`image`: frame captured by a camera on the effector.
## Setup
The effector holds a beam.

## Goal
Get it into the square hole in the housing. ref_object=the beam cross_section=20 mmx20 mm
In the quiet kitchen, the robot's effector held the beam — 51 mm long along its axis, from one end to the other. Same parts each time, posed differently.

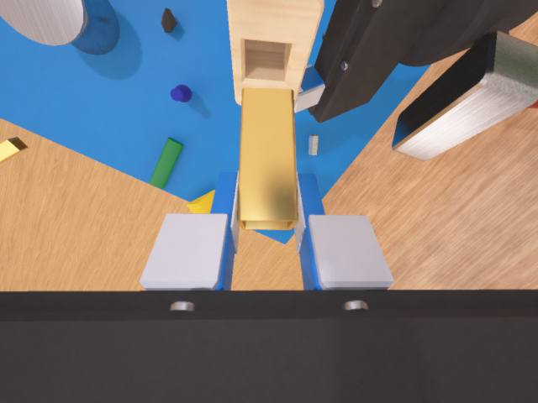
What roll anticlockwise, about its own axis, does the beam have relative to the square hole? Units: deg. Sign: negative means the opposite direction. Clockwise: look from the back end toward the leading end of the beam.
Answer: 3
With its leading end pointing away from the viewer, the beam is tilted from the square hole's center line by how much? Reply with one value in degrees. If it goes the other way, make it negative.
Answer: 2
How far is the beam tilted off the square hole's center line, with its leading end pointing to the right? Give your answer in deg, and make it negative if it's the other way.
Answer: 0
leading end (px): (267, 106)
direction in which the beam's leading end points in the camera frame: [0.00, -0.97, 0.26]

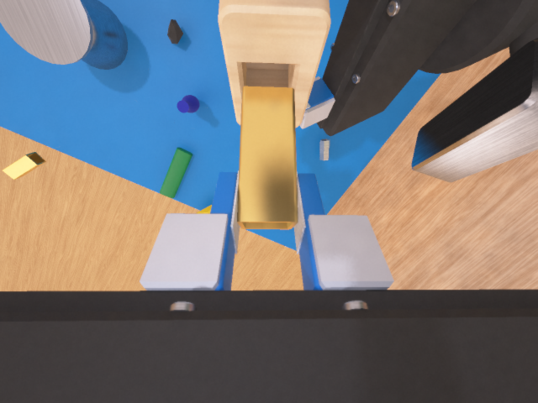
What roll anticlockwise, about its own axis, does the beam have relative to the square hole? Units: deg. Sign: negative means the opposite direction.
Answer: 0
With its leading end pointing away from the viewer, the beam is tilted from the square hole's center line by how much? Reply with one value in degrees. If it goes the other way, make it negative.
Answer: 0
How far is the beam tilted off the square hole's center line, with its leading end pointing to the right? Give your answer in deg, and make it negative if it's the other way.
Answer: 0
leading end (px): (267, 105)
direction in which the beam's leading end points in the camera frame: [0.00, -0.97, 0.23]

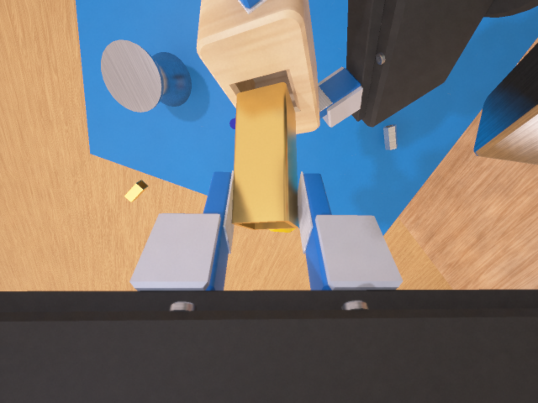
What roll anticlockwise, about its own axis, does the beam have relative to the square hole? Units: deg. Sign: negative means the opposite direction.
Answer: 0
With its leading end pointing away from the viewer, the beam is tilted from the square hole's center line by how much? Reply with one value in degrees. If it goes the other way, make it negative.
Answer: 0
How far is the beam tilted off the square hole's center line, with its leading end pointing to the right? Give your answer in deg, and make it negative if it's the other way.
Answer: 0
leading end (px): (267, 105)
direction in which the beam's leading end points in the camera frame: [0.00, -0.97, 0.23]

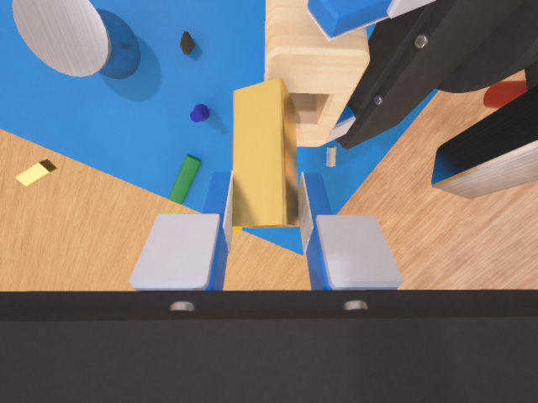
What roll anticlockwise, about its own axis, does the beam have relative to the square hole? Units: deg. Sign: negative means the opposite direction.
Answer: 23
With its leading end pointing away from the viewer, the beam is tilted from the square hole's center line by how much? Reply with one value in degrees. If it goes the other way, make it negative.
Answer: -6
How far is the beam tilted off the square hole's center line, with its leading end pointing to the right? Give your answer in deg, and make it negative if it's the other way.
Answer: -1
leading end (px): (265, 100)
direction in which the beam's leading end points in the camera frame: [-0.02, -0.99, 0.14]

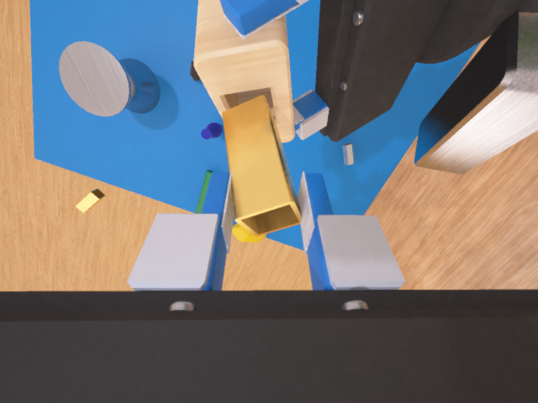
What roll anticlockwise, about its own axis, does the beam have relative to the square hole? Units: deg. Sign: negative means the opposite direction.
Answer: 8
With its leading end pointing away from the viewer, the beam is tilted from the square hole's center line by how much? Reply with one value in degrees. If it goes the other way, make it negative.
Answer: 12
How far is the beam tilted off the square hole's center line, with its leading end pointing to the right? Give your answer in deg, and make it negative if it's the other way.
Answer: -8
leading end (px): (251, 121)
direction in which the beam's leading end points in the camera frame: [-0.18, -0.87, 0.46]

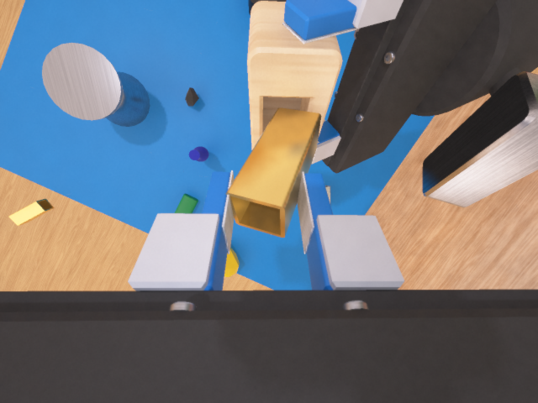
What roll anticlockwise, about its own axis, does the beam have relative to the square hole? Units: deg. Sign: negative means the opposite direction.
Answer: 7
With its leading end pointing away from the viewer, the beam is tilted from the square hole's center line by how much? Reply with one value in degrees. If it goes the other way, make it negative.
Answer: 10
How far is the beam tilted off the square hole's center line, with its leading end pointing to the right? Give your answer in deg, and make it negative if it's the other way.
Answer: 19
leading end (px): (297, 130)
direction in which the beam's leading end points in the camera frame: [0.34, -0.77, 0.53]

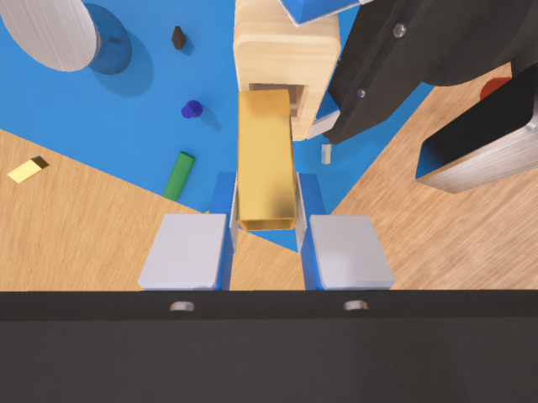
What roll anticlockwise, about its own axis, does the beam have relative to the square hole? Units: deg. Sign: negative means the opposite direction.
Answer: 3
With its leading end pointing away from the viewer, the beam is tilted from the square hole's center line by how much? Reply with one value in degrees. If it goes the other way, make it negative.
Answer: 4
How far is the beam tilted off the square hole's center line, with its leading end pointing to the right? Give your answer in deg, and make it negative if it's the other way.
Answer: -2
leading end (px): (264, 109)
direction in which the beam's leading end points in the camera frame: [-0.03, -0.96, 0.29]

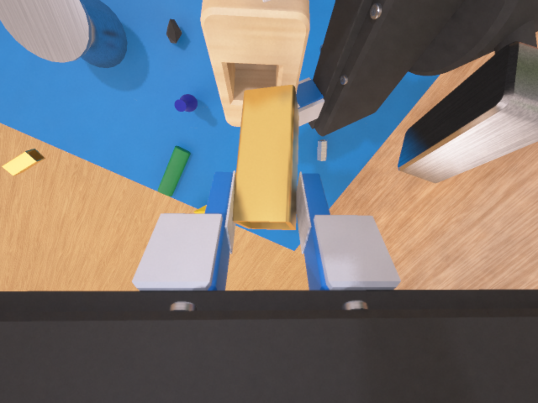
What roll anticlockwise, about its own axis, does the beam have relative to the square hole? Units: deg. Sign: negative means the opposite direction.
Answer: 15
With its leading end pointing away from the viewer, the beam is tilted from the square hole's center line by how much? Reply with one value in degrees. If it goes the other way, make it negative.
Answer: 0
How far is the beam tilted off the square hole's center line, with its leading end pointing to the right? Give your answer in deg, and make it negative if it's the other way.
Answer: 2
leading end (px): (273, 105)
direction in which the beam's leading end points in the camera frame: [0.06, -0.97, 0.23]
